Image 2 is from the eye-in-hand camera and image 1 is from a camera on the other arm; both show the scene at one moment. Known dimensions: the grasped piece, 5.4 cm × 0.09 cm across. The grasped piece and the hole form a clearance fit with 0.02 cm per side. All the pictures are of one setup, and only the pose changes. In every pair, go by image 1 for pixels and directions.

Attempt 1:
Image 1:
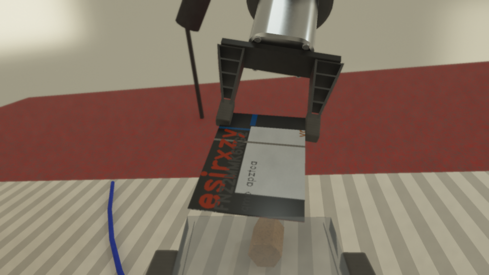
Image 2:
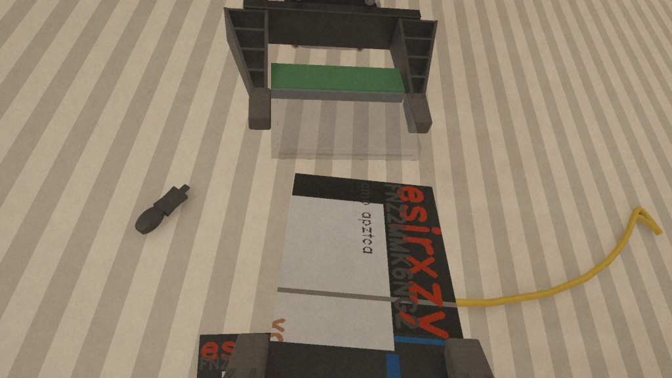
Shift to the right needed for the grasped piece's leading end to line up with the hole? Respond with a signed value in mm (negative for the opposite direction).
6
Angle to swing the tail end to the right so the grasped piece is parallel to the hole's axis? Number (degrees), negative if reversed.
-7.9
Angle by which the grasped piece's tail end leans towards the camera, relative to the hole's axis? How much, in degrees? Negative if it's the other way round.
9.3
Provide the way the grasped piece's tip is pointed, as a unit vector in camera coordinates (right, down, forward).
[-0.16, 0.59, -0.79]
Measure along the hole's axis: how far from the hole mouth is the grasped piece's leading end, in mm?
9 mm

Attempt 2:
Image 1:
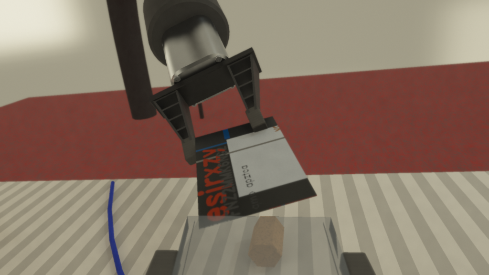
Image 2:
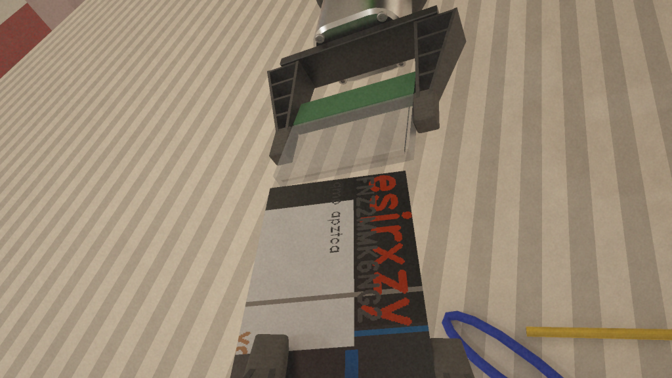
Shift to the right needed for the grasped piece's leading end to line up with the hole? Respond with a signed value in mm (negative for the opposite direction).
0
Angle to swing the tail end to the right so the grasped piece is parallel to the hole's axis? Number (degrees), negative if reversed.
9.8
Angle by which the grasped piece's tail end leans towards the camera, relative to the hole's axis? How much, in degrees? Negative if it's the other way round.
1.4
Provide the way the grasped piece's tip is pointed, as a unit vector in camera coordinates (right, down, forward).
[0.15, 0.47, -0.87]
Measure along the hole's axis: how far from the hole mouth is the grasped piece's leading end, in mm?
6 mm

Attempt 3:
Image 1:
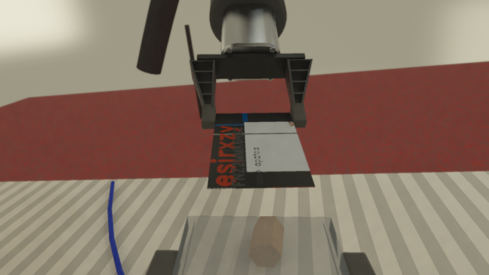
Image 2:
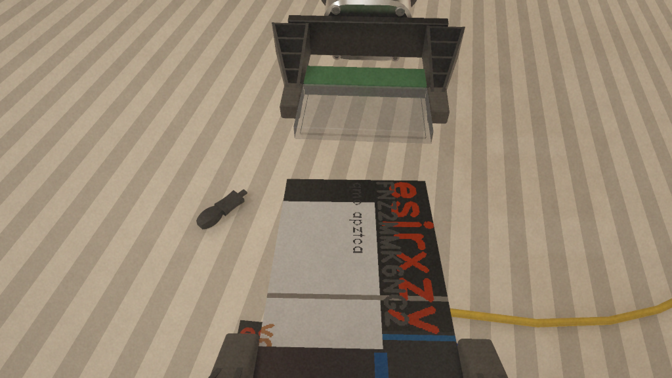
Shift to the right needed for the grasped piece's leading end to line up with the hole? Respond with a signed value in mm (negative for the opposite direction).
-2
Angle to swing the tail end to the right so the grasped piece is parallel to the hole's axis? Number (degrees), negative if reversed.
2.3
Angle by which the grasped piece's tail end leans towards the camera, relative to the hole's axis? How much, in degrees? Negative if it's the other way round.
3.0
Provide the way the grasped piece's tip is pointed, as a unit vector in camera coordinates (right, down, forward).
[0.02, 0.50, -0.86]
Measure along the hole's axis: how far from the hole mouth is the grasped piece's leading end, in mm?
27 mm

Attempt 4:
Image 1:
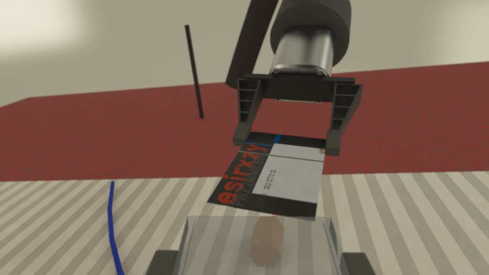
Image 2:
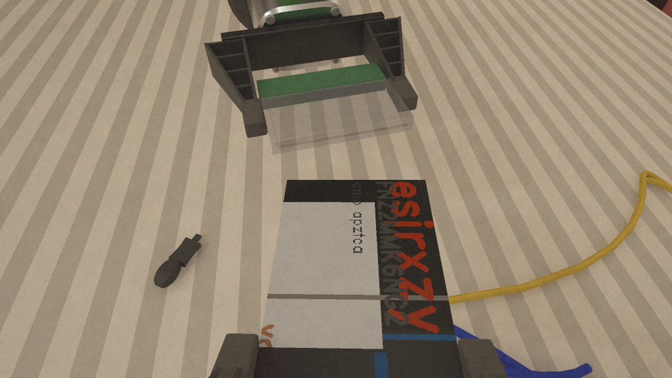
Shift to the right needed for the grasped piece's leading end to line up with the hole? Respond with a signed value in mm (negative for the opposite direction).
0
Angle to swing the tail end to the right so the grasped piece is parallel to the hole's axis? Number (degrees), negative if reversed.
-15.4
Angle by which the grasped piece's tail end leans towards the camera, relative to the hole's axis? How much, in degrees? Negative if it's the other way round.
-0.7
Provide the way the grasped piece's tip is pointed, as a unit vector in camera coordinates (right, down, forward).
[-0.28, 0.44, -0.85]
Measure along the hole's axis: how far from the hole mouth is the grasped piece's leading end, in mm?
18 mm

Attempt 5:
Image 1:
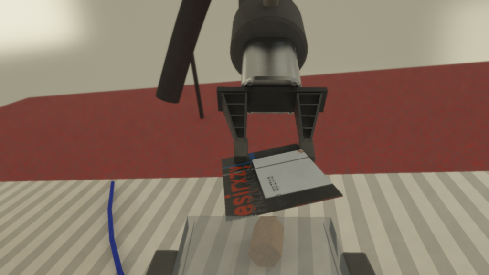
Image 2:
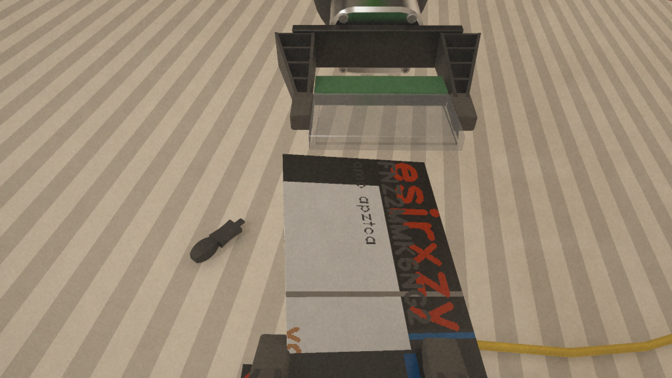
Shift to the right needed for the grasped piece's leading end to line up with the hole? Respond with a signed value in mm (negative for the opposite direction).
-12
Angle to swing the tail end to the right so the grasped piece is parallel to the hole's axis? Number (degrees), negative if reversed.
7.5
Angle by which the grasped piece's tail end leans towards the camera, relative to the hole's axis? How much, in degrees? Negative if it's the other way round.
-11.4
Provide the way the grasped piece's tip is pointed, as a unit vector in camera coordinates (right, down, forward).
[0.09, 0.26, -0.96]
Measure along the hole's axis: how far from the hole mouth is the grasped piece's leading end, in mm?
9 mm
